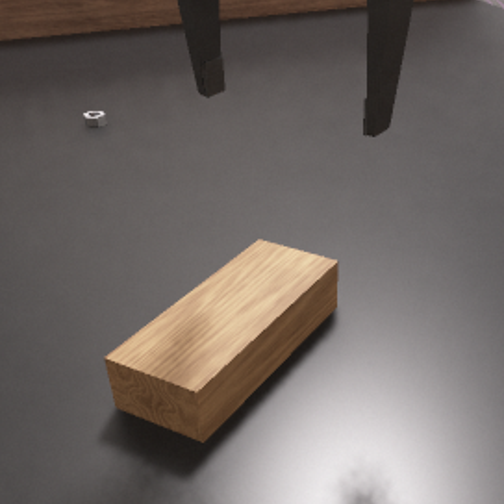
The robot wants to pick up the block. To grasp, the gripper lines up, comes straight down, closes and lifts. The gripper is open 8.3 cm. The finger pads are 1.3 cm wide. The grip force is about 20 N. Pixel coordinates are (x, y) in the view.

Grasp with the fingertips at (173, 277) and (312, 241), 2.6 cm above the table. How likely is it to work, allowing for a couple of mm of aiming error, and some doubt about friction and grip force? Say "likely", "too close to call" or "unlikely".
unlikely
